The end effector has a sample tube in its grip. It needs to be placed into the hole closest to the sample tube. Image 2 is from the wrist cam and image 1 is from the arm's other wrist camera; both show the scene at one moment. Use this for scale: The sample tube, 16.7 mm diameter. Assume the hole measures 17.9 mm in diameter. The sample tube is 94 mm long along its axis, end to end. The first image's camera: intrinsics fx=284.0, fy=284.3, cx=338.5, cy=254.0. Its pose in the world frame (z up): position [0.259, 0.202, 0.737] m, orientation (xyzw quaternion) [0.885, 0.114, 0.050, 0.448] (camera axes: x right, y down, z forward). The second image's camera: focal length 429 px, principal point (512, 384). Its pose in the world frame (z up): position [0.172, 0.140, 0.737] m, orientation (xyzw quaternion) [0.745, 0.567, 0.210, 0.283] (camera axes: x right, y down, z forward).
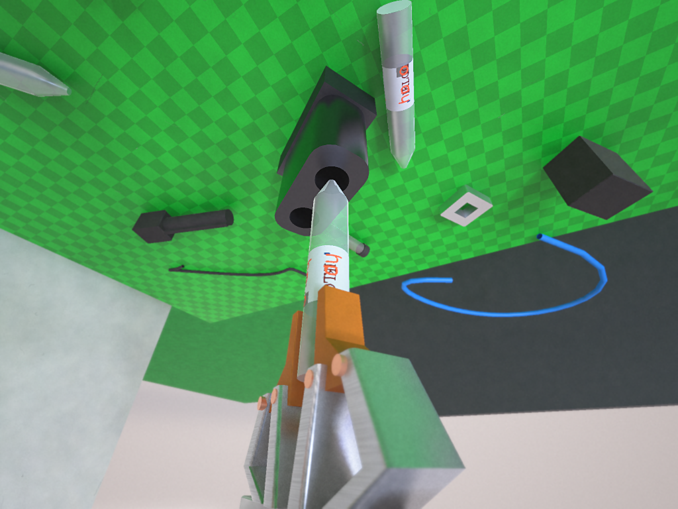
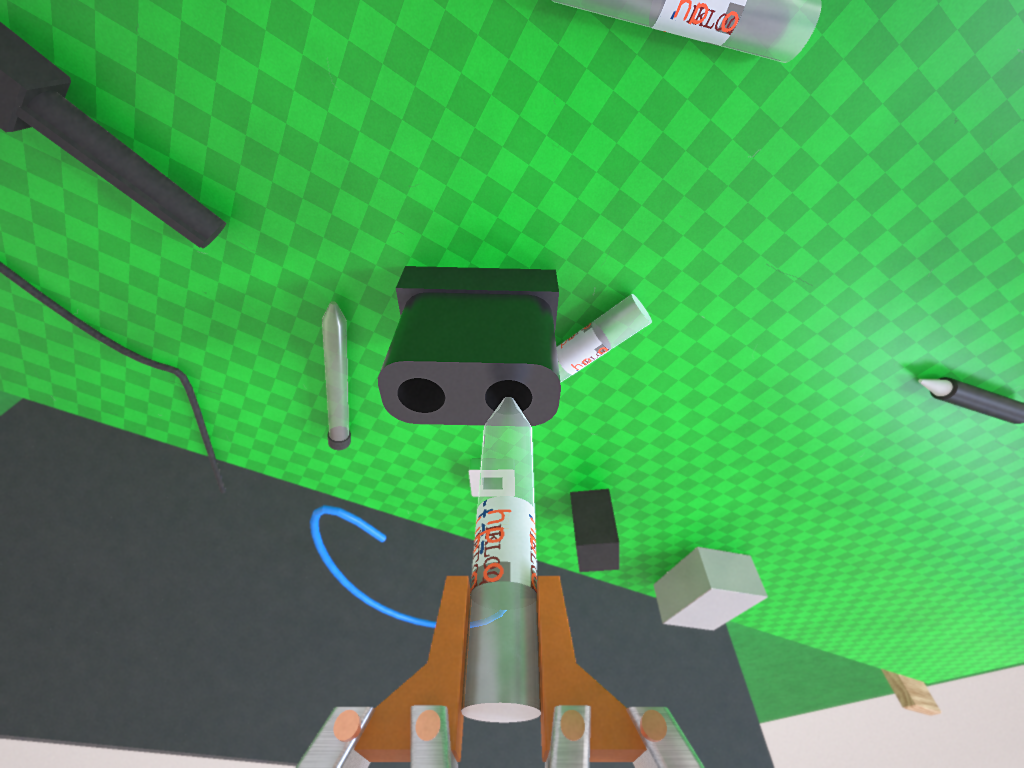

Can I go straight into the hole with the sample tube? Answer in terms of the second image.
Yes. It's lined up and straight, so push it straight in.
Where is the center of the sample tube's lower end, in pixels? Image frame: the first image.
(331, 182)
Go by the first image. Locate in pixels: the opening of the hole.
(331, 180)
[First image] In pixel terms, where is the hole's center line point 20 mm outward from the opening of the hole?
(330, 208)
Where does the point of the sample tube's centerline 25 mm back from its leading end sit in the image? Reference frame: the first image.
(330, 218)
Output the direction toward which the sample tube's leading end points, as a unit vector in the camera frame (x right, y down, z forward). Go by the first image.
[0.01, -0.81, 0.59]
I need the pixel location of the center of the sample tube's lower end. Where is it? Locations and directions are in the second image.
(508, 400)
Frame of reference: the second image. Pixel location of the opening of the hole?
(508, 397)
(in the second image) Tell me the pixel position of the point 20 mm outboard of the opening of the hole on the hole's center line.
(507, 438)
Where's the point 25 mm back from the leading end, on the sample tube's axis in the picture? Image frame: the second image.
(507, 453)
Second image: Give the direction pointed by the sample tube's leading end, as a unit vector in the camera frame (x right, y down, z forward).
[0.01, -0.66, 0.75]
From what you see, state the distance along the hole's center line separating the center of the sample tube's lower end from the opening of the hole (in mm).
2
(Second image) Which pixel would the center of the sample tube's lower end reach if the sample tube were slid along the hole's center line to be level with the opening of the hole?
(508, 397)
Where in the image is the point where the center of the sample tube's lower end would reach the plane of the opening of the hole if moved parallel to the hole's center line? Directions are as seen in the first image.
(331, 180)
